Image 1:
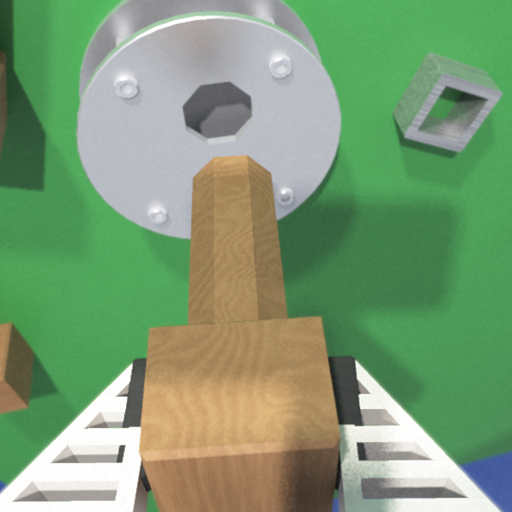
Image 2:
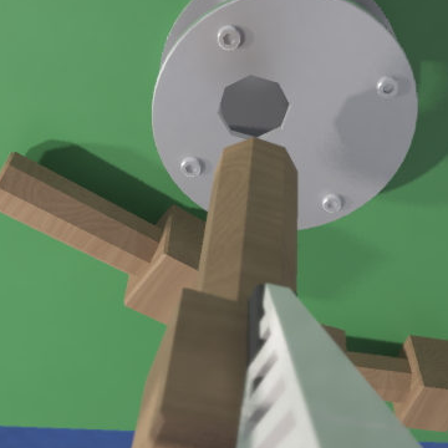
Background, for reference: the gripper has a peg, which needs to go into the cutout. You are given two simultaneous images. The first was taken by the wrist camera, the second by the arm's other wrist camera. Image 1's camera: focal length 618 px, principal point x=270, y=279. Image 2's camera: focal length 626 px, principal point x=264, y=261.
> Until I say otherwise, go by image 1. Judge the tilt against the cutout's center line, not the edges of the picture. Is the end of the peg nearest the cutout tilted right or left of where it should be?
right
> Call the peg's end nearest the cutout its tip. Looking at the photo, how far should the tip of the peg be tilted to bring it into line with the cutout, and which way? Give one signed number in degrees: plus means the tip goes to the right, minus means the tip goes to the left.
-6°
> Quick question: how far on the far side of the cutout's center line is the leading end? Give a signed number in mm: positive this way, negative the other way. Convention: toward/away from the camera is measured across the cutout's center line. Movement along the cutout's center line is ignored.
0
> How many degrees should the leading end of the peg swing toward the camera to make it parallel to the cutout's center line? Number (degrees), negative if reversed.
3
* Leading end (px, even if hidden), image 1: x=233, y=185
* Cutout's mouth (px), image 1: x=218, y=114
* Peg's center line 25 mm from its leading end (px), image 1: x=235, y=254
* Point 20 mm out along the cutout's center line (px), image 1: x=227, y=157
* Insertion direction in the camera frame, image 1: [-0.17, -0.74, 0.65]
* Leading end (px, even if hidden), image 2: x=256, y=169
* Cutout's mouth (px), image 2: x=254, y=109
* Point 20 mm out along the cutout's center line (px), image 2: x=255, y=145
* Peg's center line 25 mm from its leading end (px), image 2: x=250, y=238
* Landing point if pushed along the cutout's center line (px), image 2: x=253, y=109
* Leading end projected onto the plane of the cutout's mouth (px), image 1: x=218, y=114
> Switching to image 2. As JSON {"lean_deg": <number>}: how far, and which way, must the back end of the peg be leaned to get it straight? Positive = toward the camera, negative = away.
{"lean_deg": 4}
